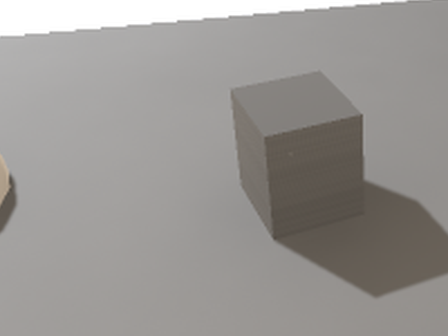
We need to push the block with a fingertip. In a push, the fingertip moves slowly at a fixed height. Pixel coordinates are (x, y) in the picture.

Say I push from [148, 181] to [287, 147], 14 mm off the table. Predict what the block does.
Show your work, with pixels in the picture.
In the picture, it goes mostly right.
The center of mass is at [297, 152]. Projected to the push's height, it's at [298, 157].
The push's line passes above the center of mass.
Pushing right, above the center of mass, turns it clockwise.
Answer: It slides, and turns clockwise by about 30° (seen from above).
